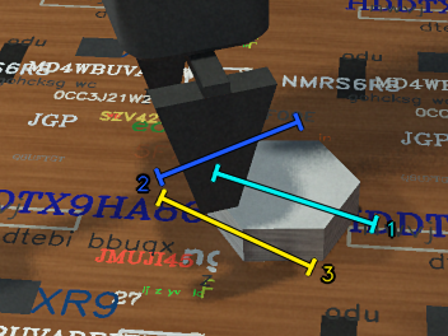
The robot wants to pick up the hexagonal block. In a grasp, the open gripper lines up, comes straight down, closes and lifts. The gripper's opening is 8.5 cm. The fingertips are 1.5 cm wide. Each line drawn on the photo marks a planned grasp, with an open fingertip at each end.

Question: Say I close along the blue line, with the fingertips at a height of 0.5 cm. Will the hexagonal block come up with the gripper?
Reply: No.
